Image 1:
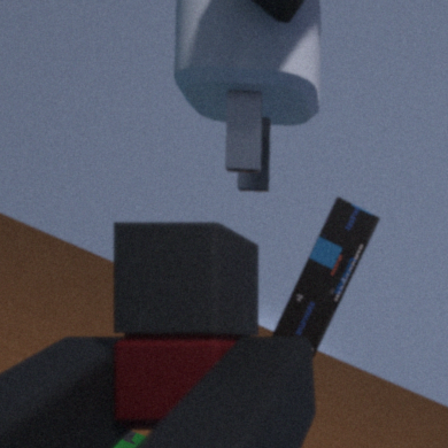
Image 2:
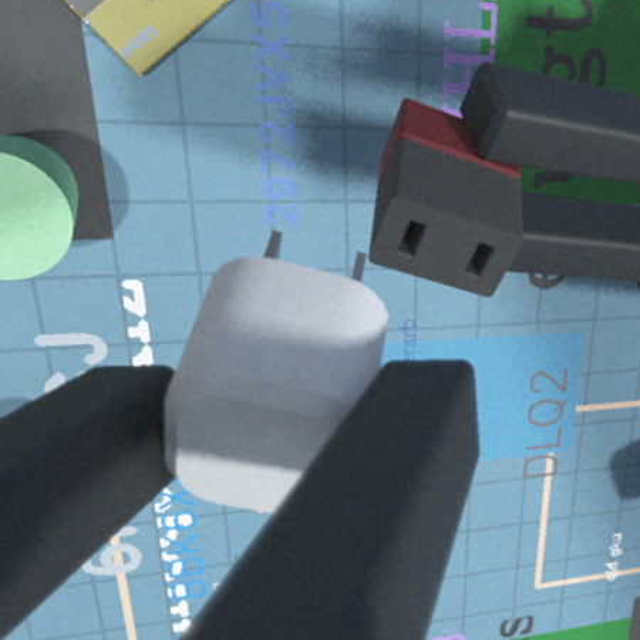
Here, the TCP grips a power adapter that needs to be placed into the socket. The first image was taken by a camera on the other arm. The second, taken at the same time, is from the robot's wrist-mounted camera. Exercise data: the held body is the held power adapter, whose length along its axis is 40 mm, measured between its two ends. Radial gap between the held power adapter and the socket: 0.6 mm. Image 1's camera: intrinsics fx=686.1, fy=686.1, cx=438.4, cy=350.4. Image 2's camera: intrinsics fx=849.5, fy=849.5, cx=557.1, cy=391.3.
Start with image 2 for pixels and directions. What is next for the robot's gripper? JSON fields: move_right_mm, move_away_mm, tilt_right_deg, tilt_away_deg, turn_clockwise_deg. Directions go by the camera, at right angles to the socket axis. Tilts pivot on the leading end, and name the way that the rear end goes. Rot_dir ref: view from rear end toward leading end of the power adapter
{"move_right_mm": 20.4, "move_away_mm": 7.9, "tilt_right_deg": 3, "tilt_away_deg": 1, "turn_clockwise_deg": 6}
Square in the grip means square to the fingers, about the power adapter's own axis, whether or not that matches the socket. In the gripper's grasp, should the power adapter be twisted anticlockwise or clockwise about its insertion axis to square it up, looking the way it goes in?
Anticlockwise
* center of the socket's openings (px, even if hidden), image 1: (192, 235)
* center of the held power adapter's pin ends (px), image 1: (248, 181)
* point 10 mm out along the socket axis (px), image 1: (192, 175)
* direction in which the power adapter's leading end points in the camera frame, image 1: [-0.01, 1.00, -0.06]
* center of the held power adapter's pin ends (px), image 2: (318, 255)
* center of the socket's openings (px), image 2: (445, 250)
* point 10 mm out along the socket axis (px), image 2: (444, 289)
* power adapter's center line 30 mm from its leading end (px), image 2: (277, 403)
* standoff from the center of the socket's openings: 14.1 mm
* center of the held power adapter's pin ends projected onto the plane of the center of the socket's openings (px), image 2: (328, 197)
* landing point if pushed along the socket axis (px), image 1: (248, 253)
